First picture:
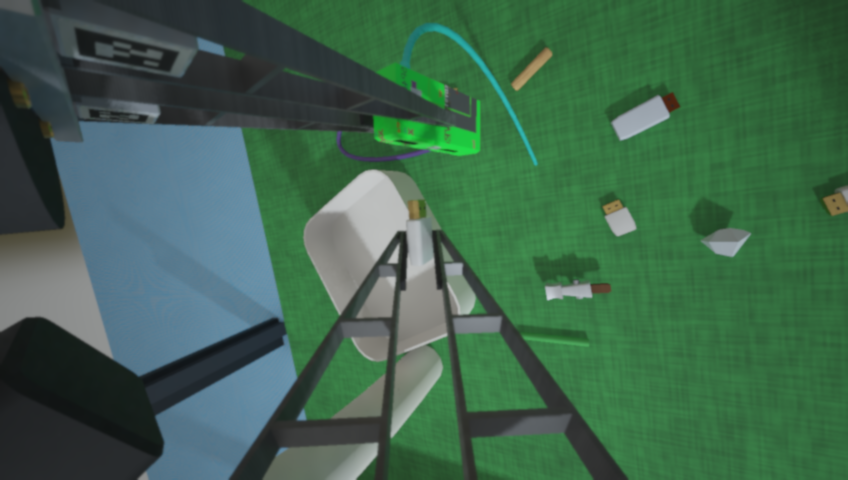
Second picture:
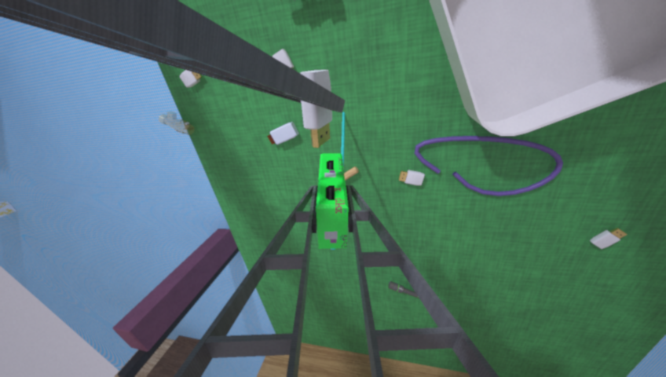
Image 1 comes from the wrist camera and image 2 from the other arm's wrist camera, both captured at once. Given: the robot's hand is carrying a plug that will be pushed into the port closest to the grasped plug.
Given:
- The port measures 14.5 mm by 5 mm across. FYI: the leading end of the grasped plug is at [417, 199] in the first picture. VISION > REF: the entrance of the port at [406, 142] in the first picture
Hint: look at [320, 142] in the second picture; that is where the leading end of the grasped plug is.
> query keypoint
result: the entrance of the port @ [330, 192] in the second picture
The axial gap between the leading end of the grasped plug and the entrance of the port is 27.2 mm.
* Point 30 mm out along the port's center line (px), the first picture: [408, 205]
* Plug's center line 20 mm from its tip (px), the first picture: [420, 240]
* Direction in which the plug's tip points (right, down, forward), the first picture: [-0.07, -0.99, -0.13]
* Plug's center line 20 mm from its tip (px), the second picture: [317, 98]
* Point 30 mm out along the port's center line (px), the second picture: [329, 138]
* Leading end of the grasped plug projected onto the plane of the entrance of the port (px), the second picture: [322, 190]
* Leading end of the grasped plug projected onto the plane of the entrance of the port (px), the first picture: [416, 141]
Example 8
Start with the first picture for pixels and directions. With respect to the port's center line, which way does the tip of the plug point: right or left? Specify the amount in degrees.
3° left
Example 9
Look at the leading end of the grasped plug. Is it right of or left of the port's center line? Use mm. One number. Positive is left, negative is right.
-5
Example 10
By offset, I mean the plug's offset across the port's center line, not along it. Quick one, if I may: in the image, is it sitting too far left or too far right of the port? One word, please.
right
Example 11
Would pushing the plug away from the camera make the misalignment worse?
No
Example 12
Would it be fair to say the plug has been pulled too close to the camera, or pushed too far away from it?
pulled
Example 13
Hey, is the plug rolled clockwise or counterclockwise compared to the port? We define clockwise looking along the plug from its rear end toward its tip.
Clockwise
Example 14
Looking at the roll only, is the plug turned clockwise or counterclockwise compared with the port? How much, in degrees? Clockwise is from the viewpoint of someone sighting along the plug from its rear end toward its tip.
22° clockwise
